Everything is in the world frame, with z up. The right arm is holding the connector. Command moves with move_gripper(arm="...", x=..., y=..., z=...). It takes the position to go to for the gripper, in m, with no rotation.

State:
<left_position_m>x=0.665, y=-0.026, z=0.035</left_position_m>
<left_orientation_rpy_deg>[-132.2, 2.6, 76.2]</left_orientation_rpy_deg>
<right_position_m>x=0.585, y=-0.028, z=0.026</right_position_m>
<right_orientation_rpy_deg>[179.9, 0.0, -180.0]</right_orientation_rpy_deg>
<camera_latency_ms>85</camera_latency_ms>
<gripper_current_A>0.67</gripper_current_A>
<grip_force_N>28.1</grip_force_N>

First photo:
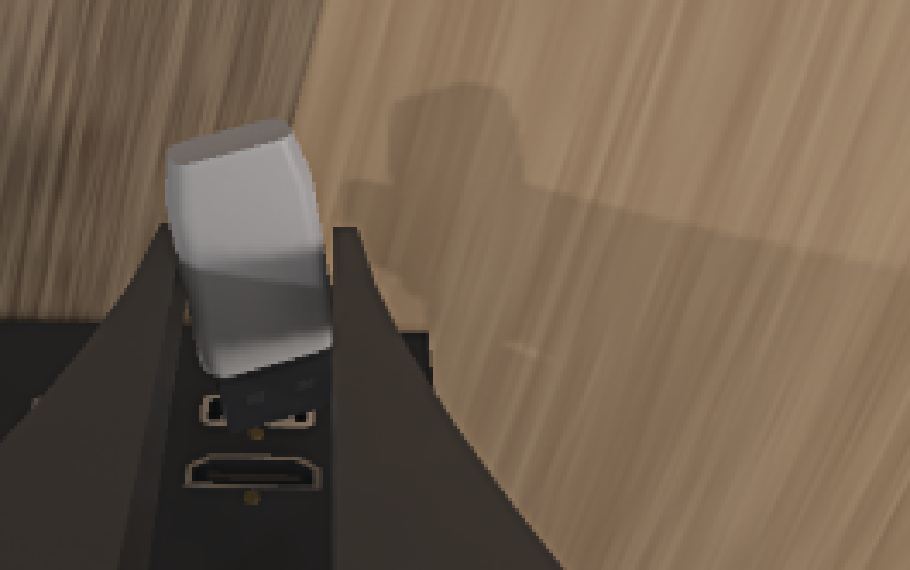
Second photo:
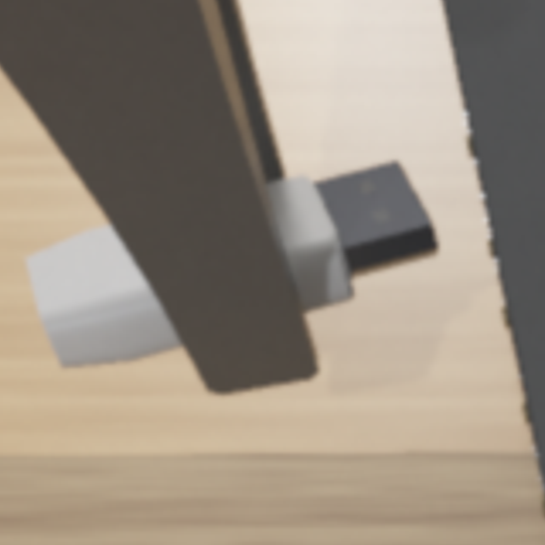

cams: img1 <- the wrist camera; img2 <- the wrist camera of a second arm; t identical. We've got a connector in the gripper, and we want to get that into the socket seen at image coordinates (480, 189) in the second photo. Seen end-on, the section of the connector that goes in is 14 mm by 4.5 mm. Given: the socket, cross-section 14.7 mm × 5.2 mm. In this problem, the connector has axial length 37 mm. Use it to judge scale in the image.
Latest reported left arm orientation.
[-132.2, 2.6, 76.2]
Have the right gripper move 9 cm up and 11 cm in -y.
move_gripper(arm="right", x=0.585, y=-0.138, z=0.116)
